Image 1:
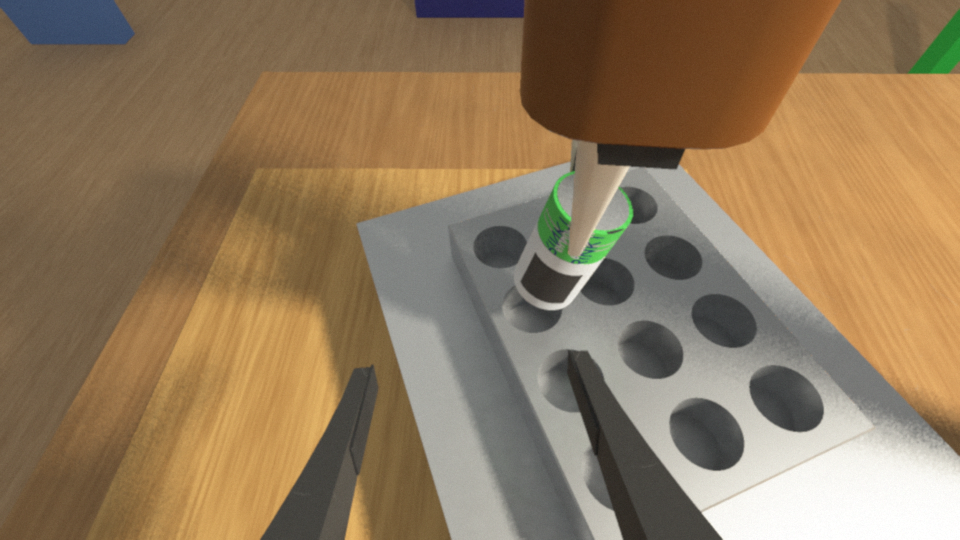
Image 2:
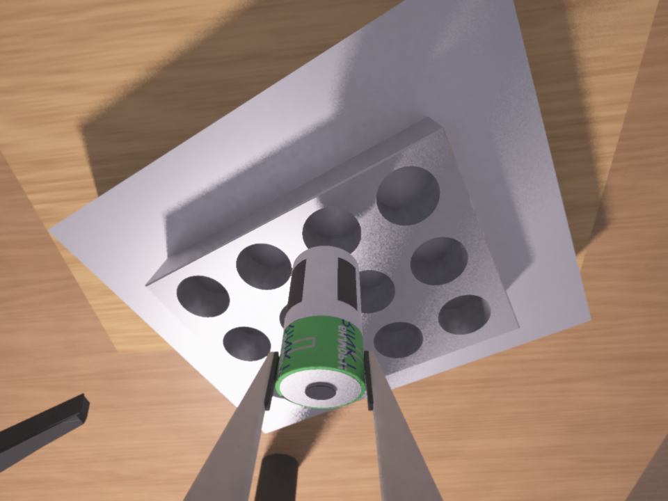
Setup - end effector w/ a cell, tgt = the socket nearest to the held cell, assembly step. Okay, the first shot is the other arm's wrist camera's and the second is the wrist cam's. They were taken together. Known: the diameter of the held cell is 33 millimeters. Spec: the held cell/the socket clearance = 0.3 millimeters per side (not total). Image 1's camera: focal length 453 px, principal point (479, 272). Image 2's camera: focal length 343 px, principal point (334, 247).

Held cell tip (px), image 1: (545, 281)
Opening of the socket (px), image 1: (532, 306)
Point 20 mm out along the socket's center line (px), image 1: (534, 286)
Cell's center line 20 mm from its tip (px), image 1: (558, 259)
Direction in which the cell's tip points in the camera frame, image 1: [-0.19, 0.54, 0.82]
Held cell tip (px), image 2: (325, 269)
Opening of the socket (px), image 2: (331, 234)
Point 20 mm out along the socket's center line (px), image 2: (331, 252)
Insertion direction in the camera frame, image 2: [0.01, -0.49, 0.87]
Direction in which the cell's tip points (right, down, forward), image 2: [0.01, -0.67, 0.74]
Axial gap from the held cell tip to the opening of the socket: 29.4 mm
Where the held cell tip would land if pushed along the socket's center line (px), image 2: (327, 241)
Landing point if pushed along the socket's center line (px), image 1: (540, 311)
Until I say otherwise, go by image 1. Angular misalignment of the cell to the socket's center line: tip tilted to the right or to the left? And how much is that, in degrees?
Left, 13 degrees
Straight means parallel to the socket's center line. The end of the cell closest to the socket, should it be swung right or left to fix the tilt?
It should be swung right.
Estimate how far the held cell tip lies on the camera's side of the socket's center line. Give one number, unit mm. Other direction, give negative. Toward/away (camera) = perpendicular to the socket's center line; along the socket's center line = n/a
2.3
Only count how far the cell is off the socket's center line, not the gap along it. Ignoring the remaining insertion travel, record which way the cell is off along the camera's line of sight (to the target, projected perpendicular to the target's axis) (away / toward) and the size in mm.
Toward, 2.3 mm
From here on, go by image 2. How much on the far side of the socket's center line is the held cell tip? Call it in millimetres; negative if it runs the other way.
4.7
